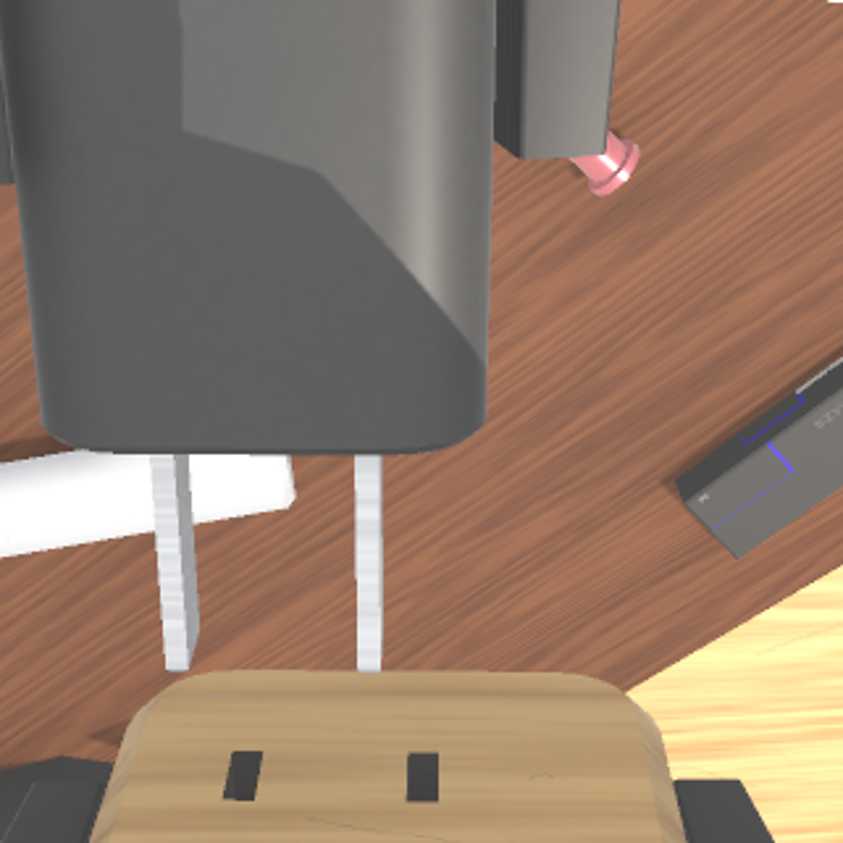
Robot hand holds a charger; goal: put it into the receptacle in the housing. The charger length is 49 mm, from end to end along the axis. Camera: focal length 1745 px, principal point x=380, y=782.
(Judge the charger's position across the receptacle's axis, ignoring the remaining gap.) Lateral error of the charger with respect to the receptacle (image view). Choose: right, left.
Left
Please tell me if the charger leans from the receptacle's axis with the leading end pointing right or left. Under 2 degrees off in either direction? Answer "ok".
ok
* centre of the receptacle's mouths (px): x=333, y=775
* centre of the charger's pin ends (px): x=277, y=654
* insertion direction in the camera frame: [0.01, 0.87, 0.50]
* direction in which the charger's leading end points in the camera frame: [0.01, 0.86, 0.50]
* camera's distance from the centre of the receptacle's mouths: 12.3 cm
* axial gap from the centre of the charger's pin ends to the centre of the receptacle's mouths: 9.6 mm
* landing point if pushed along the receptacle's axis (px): x=282, y=778
